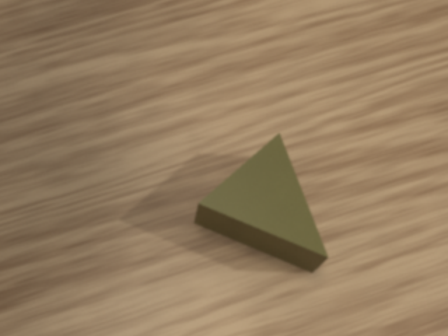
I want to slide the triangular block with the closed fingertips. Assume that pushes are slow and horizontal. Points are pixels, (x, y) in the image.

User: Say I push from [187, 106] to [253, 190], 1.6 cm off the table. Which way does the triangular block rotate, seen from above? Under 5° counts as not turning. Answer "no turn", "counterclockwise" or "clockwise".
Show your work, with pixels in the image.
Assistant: In the image, it goes mostly down.
The center of mass is at [262, 207]. Projected to the push's height, it's at [264, 203].
The push's line passes through the center of mass.
Pushing down, through the center of mass, slides it with almost no turn.
Answer: no turn
